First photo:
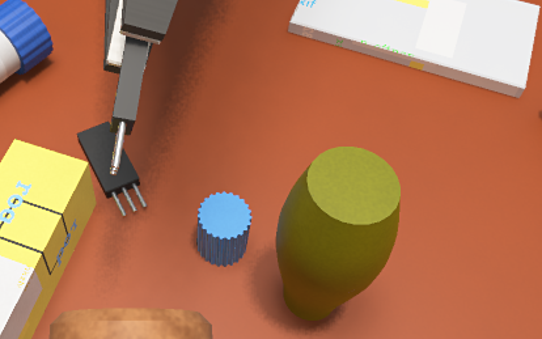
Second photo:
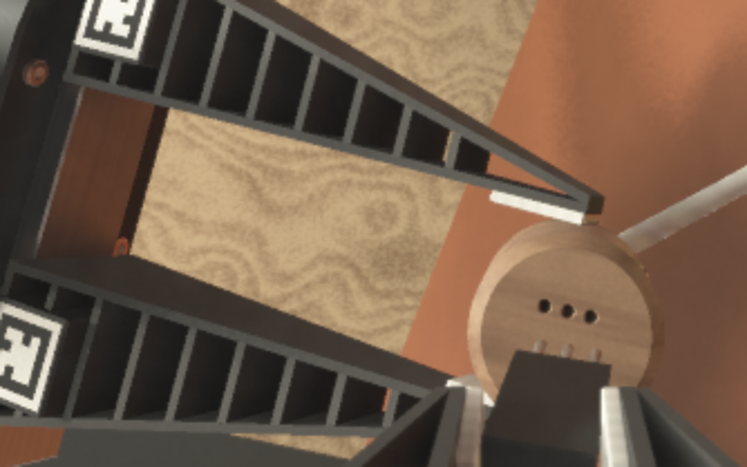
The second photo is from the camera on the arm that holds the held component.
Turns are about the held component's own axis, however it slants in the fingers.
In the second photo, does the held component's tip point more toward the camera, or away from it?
Away
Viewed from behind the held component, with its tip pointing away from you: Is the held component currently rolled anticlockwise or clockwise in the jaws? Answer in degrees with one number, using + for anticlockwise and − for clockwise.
-6.8
